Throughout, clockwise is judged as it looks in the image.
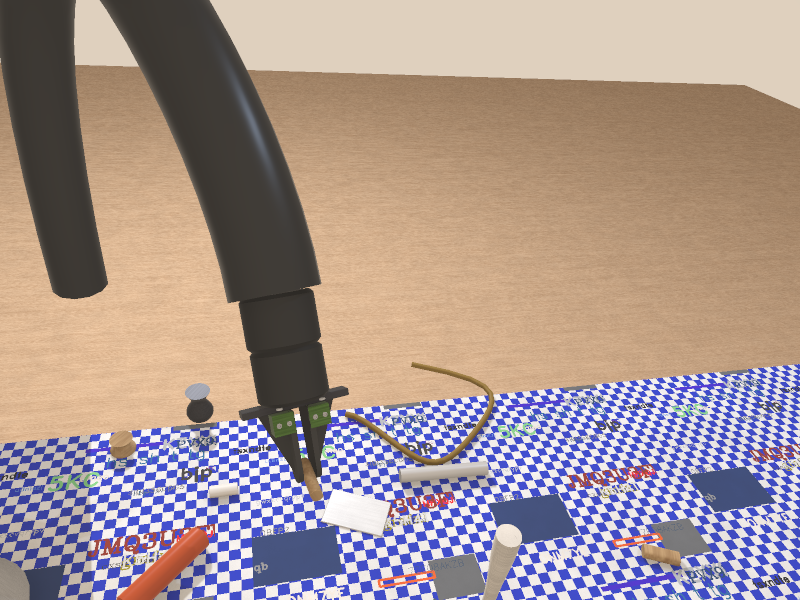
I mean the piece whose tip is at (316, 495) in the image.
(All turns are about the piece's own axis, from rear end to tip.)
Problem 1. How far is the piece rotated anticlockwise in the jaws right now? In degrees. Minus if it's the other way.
20
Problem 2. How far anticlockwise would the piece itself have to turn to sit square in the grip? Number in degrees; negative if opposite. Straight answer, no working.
-20
